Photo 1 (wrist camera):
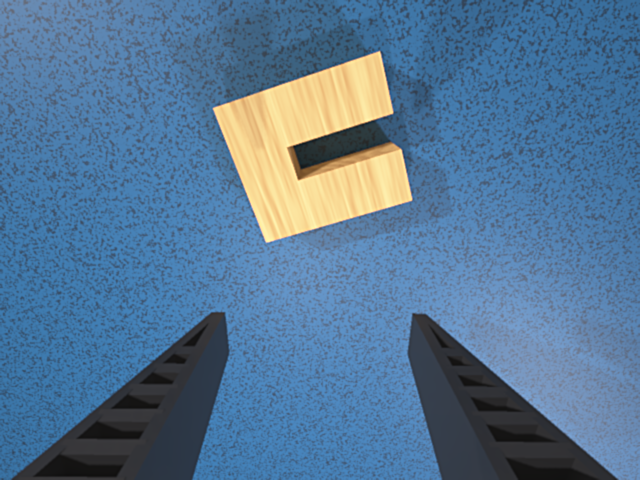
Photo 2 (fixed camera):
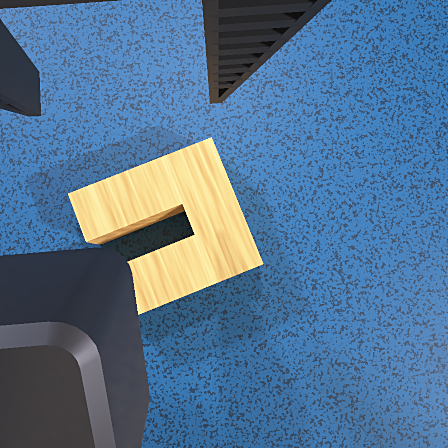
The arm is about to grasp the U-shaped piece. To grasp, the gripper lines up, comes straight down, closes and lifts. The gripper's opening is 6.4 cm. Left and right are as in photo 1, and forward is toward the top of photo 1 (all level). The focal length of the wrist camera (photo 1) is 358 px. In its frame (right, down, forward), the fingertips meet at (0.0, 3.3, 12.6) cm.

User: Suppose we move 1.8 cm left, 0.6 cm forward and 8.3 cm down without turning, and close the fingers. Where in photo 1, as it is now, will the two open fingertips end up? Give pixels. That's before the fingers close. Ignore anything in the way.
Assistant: (229, 231) and (343, 232)

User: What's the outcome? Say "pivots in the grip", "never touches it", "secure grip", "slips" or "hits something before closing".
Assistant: never touches it

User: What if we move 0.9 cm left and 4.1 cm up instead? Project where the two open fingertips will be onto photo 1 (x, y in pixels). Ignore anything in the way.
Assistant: (151, 435) and (410, 436)

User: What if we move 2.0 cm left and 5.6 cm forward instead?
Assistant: (140, 173) and (360, 175)

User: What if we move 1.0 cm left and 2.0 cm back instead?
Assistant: (207, 376) and (378, 377)

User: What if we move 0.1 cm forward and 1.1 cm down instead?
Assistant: (233, 314) and (402, 315)

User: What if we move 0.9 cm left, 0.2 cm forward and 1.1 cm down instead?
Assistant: (209, 309) and (378, 311)

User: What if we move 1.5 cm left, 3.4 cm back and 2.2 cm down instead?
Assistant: (212, 365) and (356, 366)

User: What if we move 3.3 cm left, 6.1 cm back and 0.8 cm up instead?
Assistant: (153, 471) and (315, 472)

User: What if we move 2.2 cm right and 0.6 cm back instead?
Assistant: (291, 345) and (470, 347)
